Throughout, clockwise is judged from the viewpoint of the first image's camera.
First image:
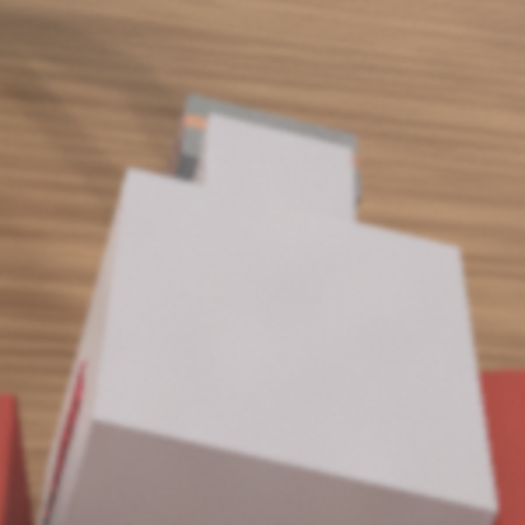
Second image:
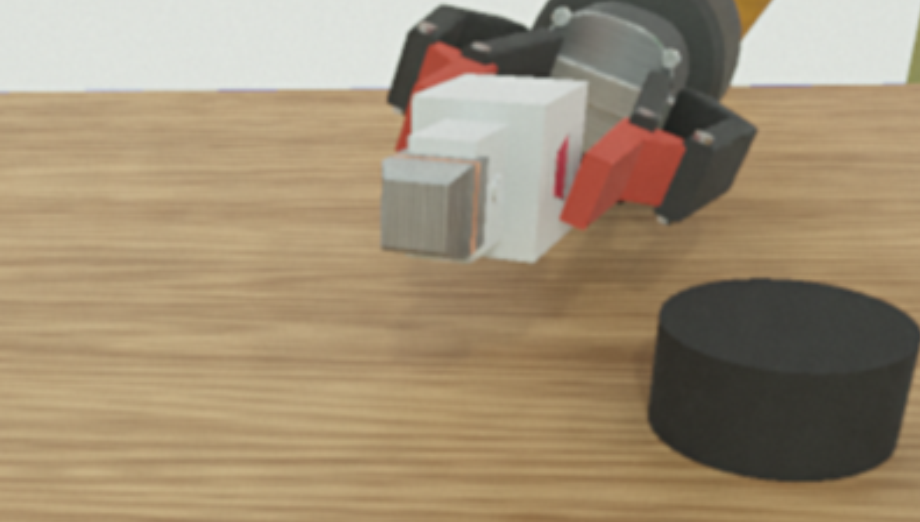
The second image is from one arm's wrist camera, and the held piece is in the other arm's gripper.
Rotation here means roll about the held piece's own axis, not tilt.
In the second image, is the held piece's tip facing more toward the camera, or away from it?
toward

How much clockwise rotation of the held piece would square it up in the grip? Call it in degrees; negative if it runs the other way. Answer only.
-17
